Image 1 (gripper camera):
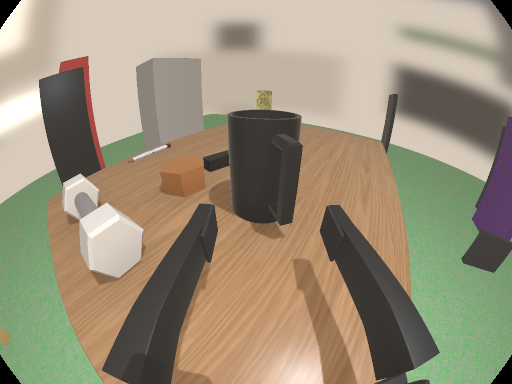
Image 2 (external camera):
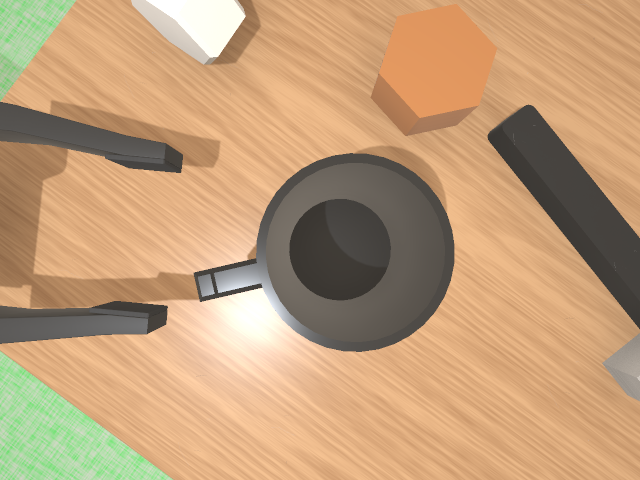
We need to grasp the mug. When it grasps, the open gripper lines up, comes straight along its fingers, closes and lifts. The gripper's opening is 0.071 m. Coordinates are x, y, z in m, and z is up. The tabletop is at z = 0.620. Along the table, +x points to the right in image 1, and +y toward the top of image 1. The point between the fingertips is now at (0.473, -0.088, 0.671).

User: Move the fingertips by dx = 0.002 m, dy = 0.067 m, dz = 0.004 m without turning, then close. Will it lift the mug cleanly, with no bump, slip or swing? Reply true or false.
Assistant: true

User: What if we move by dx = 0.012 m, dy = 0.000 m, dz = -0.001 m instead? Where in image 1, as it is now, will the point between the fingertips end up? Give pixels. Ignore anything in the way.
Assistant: (288, 220)

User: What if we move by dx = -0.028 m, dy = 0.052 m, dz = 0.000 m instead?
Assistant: (234, 181)
